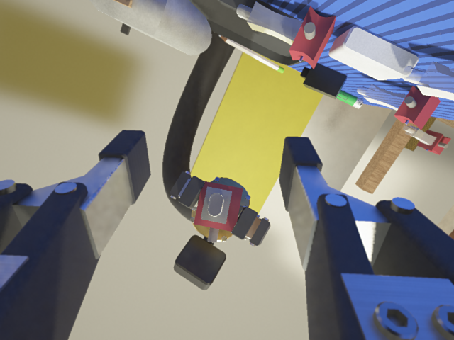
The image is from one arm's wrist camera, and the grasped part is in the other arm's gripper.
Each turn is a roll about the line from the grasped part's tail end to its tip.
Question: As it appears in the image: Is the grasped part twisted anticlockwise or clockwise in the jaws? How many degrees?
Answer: anticlockwise, 20°

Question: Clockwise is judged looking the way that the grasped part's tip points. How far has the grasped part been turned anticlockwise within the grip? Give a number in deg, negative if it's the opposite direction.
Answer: -20

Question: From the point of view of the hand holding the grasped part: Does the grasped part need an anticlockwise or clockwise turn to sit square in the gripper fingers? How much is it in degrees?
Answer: anticlockwise, 20°
